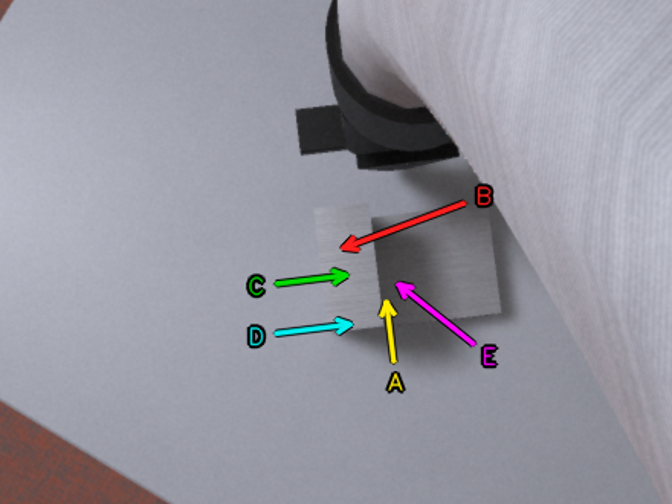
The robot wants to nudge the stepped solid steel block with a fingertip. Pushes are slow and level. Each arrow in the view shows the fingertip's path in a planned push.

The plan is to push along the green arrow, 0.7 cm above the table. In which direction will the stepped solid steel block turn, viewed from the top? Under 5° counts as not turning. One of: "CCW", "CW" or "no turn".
no turn
